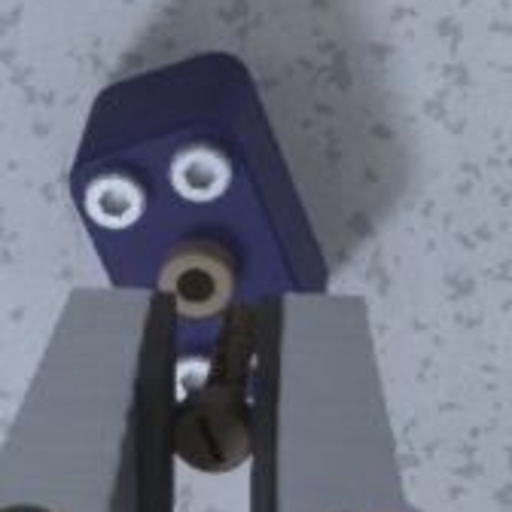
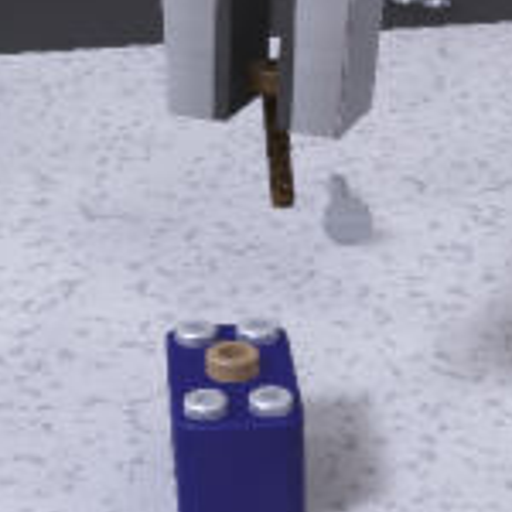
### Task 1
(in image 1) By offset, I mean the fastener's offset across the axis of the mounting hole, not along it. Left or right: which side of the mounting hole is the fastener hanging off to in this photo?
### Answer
right
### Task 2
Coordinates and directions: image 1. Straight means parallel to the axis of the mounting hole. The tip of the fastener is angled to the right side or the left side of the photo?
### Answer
It is angled to the right side.
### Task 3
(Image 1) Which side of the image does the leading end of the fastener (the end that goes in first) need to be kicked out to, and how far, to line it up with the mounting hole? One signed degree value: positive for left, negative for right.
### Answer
4°
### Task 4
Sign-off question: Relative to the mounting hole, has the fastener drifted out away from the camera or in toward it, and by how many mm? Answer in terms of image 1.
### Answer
In toward the camera, 9.6 mm
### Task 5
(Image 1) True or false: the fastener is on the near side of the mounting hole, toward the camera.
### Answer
True
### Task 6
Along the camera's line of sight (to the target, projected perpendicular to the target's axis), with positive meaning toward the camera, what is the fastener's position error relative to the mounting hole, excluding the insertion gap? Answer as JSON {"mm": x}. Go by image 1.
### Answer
{"mm": 9.6}
